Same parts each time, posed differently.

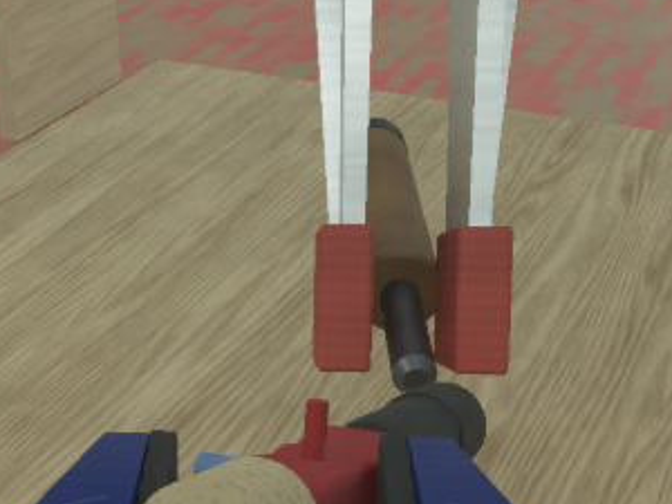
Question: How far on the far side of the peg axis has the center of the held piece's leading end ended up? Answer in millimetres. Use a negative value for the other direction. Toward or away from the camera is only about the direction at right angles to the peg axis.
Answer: 2

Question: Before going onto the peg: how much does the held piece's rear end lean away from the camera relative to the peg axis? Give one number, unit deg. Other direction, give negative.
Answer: -25

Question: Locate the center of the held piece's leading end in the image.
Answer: (443, 424)

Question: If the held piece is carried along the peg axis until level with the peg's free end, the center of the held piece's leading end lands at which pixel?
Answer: (436, 391)

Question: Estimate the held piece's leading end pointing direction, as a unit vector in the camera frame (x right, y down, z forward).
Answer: [0.39, -0.13, 0.91]

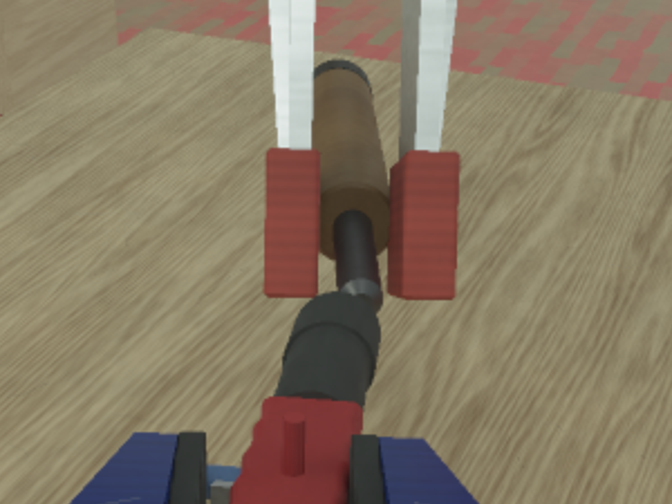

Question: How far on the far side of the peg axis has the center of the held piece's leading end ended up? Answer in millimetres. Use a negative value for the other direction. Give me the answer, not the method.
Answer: 0

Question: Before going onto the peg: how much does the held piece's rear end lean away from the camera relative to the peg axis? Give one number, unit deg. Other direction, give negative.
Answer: -7

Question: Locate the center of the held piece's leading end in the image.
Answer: (337, 332)

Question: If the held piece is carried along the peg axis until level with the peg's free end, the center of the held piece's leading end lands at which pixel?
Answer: (335, 304)

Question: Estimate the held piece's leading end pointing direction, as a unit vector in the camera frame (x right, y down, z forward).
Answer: [0.14, -0.39, 0.91]

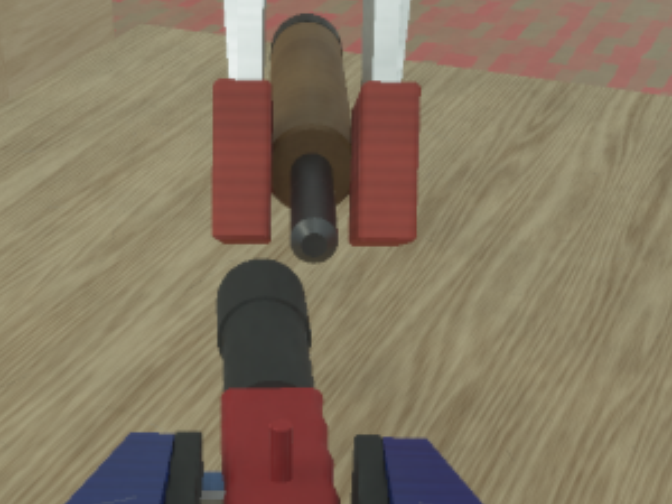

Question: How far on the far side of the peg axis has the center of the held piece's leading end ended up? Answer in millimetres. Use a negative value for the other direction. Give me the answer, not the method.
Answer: 6

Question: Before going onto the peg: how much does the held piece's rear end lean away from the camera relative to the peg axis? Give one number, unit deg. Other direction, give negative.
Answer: 0

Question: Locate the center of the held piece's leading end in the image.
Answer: (260, 298)

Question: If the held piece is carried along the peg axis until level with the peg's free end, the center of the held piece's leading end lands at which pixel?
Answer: (261, 293)

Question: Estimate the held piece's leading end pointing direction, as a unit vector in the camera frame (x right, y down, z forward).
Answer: [-0.04, -0.49, 0.87]

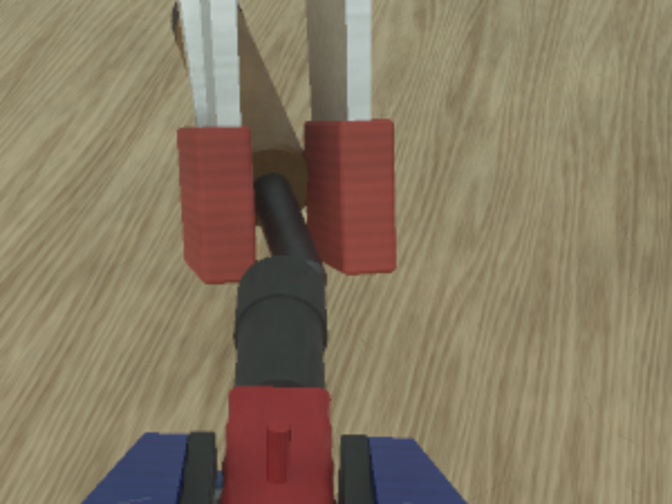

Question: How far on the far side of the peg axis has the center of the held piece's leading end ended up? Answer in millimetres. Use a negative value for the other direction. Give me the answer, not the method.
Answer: -2

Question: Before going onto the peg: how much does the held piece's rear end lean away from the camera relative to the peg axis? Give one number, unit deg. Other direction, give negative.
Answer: -10

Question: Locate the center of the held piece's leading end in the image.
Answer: (281, 295)

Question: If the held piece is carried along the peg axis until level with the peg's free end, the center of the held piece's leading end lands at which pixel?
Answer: (276, 281)

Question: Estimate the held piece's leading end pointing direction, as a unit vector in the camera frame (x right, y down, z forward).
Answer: [0.02, -0.50, 0.87]
